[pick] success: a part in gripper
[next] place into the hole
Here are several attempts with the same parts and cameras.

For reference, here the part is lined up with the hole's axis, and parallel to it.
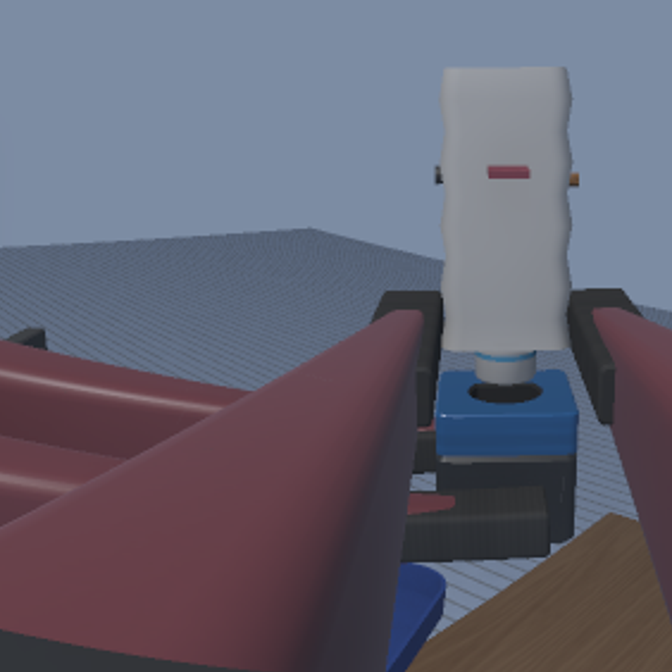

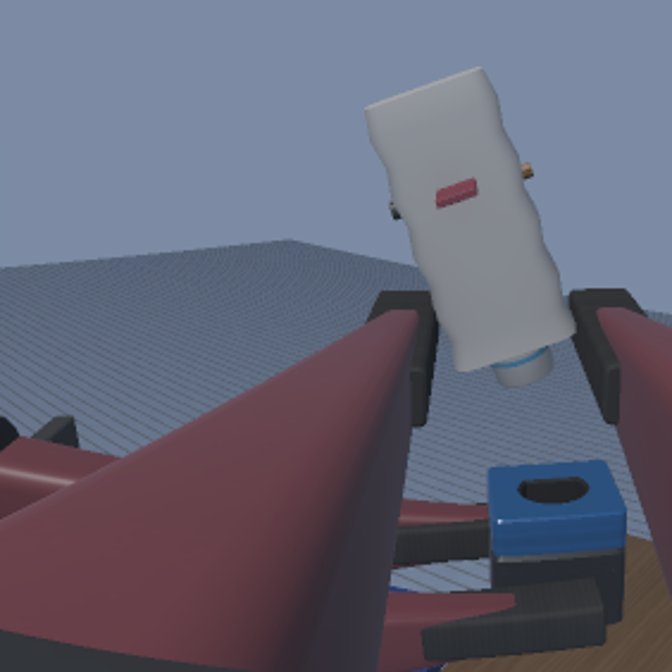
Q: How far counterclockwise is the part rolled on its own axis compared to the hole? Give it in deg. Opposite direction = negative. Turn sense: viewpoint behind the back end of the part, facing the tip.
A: -1.8
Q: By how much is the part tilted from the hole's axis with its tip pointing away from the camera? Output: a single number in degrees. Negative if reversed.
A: 5.7
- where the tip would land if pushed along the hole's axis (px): (528, 491)
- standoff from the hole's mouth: 22.2 mm

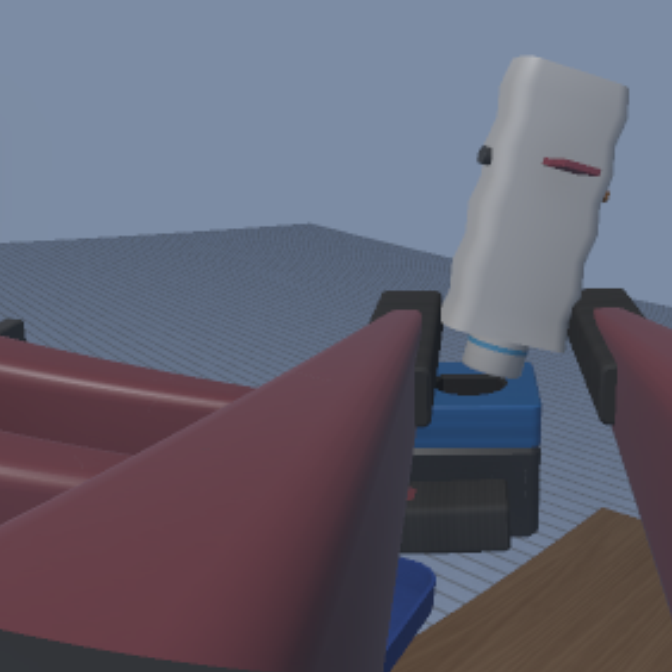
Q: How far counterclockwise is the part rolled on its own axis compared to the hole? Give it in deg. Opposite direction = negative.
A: 14.9
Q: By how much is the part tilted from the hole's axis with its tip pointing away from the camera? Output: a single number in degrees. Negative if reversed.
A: -7.9
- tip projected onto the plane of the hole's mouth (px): (490, 382)
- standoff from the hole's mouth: 2.3 mm

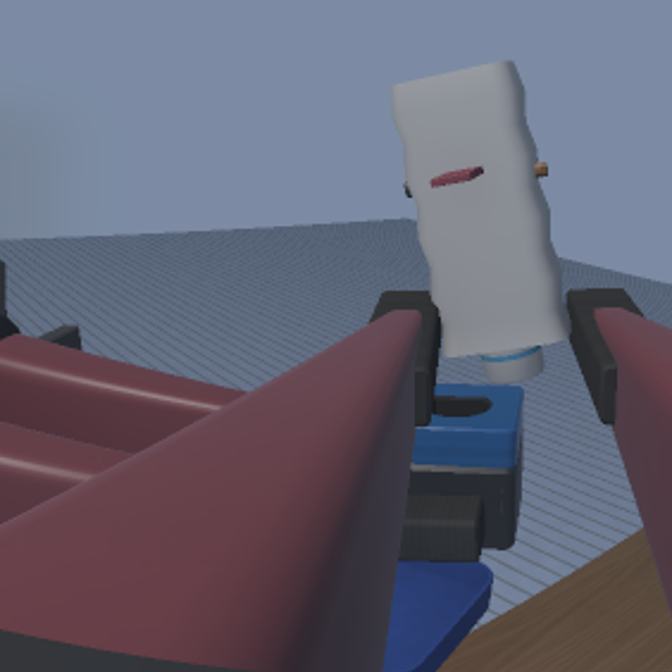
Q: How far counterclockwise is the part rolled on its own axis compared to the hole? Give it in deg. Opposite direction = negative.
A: -6.1
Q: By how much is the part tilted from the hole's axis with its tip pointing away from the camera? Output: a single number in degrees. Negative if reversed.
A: -1.5
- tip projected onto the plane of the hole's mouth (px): (515, 422)
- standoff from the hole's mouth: 8.8 mm

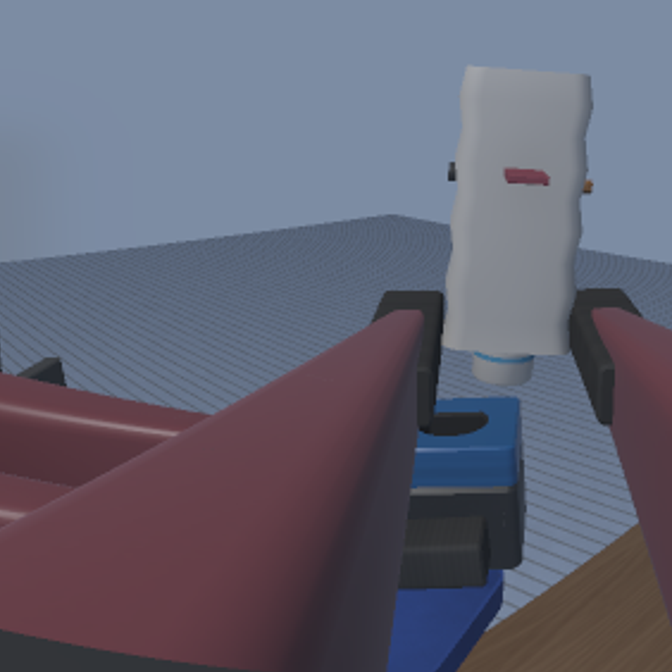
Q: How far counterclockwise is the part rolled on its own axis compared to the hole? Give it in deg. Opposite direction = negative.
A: 6.5
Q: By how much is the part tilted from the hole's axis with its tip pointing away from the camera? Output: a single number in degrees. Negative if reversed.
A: 0.4
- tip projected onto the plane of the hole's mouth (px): (504, 420)
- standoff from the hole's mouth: 8.2 mm

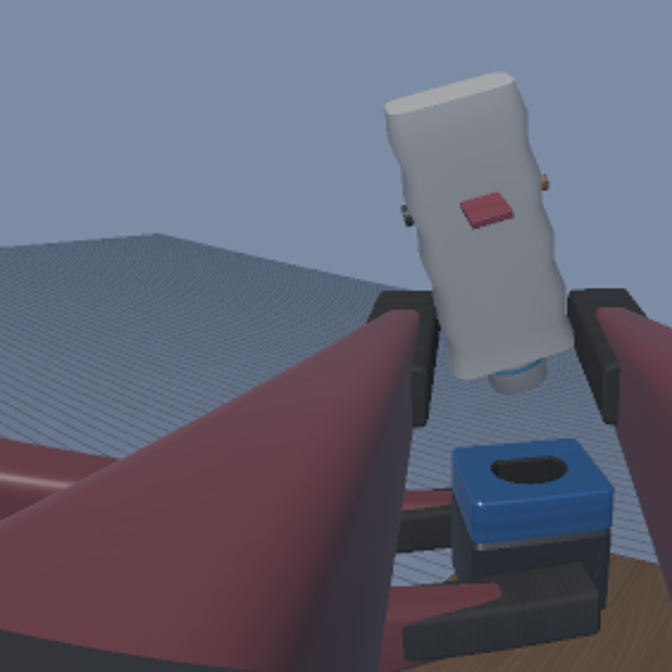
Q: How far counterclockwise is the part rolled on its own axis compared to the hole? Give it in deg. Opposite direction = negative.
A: -0.6
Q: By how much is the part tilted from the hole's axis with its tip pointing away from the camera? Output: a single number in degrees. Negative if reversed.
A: 13.8
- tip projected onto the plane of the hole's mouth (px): (517, 445)
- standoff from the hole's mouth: 12.5 mm

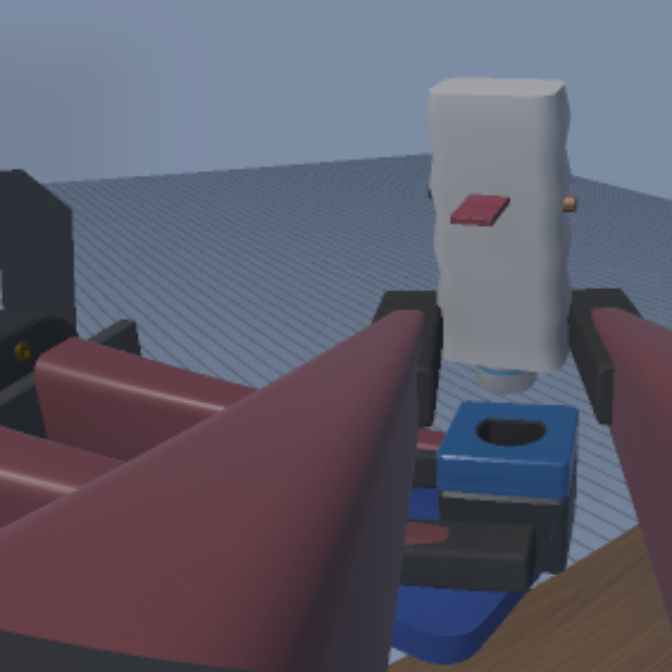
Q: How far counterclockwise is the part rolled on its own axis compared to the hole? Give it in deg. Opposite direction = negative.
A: -7.4
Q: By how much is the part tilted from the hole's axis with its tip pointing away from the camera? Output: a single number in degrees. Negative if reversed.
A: 8.1
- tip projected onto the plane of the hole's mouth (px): (507, 437)
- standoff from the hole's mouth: 11.3 mm

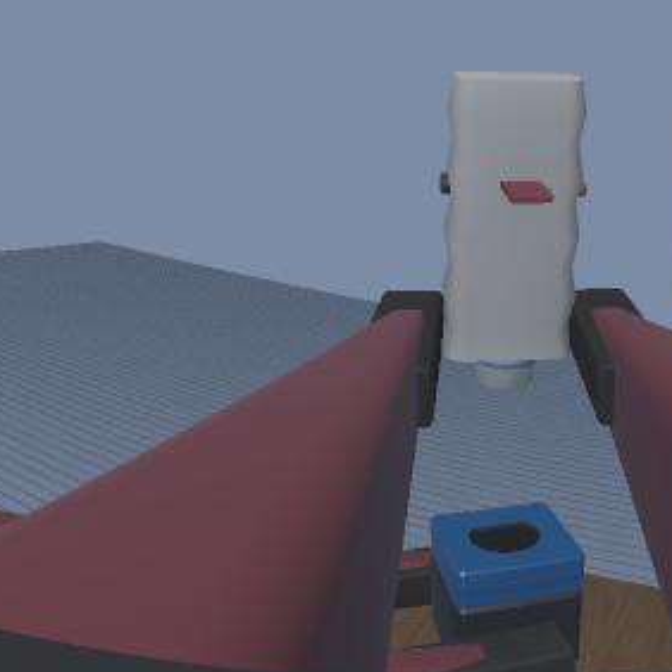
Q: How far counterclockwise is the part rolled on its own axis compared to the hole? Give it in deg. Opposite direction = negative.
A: -6.6
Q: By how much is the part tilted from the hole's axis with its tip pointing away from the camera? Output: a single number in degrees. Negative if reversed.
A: 7.4
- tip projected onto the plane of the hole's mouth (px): (501, 530)
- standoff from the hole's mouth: 29.3 mm
